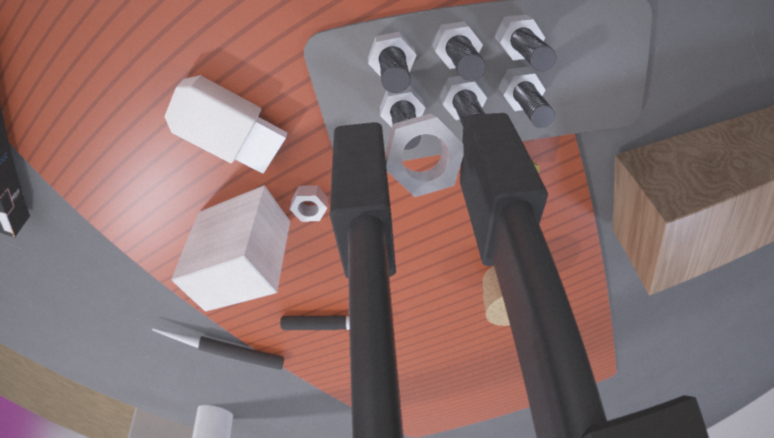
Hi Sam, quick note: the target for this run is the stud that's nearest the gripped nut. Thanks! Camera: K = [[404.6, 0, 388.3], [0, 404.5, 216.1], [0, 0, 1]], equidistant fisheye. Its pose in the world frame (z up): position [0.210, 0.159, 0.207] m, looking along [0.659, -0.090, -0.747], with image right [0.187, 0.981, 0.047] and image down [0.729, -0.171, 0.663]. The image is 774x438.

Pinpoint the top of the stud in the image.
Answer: [396, 80]
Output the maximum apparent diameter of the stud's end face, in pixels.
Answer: 29
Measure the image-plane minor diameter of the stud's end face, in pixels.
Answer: 26
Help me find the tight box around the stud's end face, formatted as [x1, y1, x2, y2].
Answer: [381, 67, 410, 93]
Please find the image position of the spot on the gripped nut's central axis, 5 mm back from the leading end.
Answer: [423, 154]
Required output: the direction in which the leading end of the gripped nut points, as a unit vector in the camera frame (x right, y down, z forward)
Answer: [-0.07, -0.35, 0.93]
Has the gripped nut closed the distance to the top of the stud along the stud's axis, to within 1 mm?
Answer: No
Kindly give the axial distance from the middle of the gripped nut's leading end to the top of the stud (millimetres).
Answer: 44.2
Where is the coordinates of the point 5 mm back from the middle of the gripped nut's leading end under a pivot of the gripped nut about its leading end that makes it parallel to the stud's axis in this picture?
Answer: [422, 162]
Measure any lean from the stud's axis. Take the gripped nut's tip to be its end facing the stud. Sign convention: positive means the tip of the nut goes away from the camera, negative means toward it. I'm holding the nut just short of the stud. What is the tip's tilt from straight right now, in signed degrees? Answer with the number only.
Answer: 21
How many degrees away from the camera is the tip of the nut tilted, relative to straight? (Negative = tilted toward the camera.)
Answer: 21°
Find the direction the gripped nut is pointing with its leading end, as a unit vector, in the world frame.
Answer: [0.35, -0.09, -0.93]
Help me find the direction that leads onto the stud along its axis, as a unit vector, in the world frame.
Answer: [0.00, 0.00, -1.00]
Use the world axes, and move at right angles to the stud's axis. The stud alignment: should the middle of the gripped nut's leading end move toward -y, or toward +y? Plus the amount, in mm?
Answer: 3.0 mm -y
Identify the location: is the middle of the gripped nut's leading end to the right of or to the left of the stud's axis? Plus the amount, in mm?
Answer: 3.0 mm right
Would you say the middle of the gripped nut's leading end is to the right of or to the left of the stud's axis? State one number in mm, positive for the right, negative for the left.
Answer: +3.0
